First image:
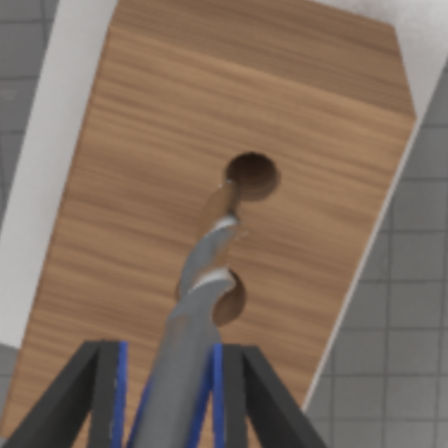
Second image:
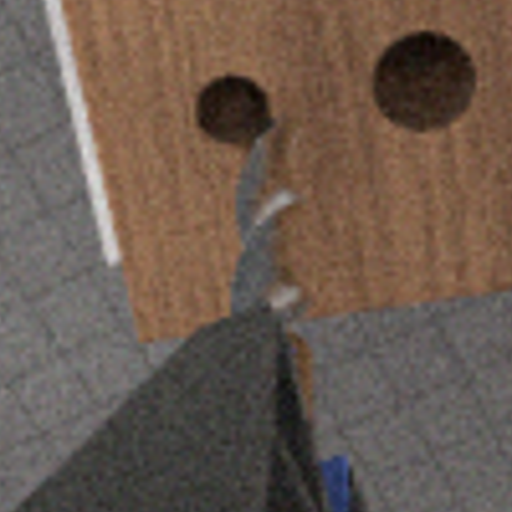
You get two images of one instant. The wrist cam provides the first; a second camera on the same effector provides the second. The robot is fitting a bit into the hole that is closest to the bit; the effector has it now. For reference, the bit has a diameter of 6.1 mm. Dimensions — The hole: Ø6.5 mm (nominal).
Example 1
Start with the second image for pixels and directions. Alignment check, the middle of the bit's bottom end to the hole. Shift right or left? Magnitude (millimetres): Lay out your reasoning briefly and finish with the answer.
Leading end at (272, 132), hole at (232, 112)
Gap along the axis ≈ 1.9 mm
Pushed straight in, it lands at (272, 125)
Its miss has a component of 40.0 px right
Scale that way ≈ 11.33 px/mm
Offset = 40.0 / 11.33 = 3.5 mm
Final answer: left, 3.5 mm
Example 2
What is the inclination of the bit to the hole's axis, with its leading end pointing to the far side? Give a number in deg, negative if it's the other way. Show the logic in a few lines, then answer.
If it were straight, the bit would be seen about 21° from end-on
It's seen about 25° from end-on
Its tail end leans 25 - 21 = 4° to the far side, so its leading end points to the near side
Final answer: -4
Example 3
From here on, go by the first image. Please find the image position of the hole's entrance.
(251, 178)
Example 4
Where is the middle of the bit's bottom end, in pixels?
(229, 203)
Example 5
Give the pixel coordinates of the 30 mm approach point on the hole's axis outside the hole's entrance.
(245, 286)
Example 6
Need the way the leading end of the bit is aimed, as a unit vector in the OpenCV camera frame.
[0.14, -0.45, 0.88]
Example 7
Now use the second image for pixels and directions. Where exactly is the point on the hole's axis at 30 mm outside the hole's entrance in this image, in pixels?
(222, 254)
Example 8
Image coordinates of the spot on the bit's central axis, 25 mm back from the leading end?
(271, 273)
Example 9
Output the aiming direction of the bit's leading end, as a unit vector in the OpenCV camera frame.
[-0.01, -0.56, 0.83]
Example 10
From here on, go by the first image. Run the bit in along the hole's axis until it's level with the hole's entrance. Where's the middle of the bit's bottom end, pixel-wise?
(229, 197)
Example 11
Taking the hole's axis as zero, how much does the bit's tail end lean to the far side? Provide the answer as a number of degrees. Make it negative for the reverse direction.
-1
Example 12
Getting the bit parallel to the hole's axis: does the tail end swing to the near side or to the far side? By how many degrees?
far side, 1 degree
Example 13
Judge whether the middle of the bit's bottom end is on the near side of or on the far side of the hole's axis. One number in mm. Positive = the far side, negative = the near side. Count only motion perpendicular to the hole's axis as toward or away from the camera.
2.7
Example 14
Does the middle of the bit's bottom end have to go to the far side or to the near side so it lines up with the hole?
near side
